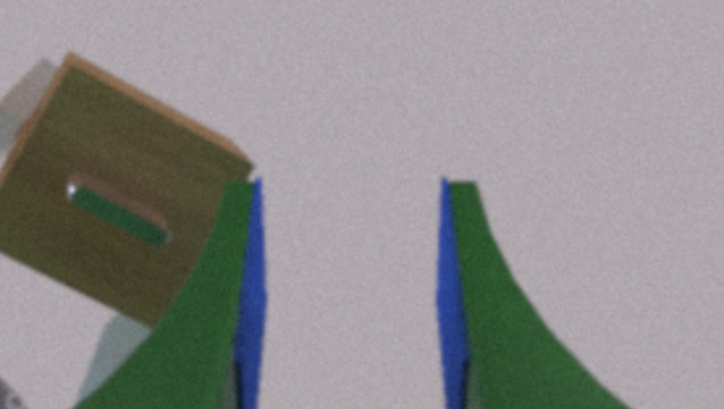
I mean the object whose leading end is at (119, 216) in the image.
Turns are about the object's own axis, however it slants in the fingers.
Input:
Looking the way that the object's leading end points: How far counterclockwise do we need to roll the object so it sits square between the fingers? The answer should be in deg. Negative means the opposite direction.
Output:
9.6
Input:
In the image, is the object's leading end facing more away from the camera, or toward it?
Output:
Toward
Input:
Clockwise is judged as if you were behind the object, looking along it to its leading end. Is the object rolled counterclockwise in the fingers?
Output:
No
